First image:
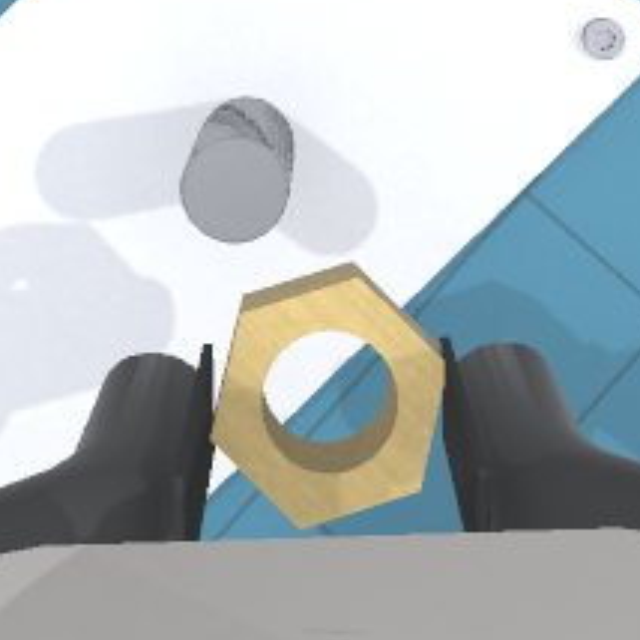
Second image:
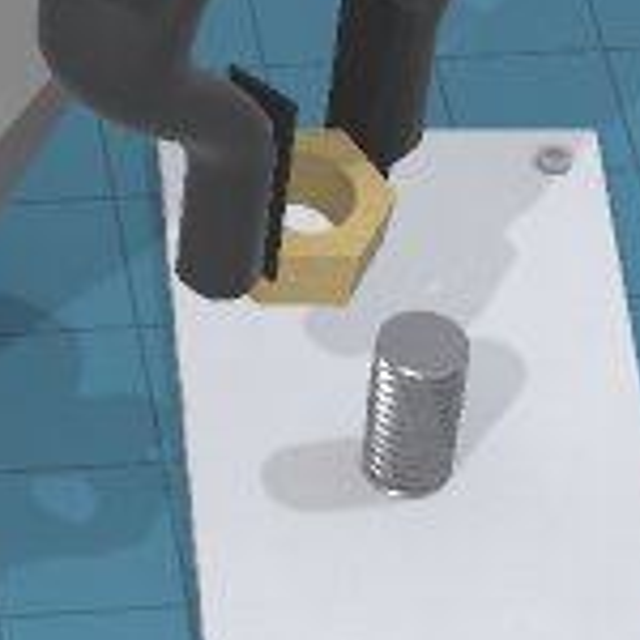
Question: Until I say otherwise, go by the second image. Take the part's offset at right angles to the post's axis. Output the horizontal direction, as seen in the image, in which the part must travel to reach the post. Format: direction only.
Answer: right
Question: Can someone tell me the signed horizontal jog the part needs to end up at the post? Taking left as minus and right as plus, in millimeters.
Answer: +14 mm
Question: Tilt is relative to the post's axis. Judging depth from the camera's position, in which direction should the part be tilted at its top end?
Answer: Away from the camera's position
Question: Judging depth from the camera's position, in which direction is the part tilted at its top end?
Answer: Toward the camera's position
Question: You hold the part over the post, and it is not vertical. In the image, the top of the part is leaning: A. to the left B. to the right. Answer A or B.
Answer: B
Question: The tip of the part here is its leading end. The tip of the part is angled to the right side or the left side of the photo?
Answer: It is angled to the left side.
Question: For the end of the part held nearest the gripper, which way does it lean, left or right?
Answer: right
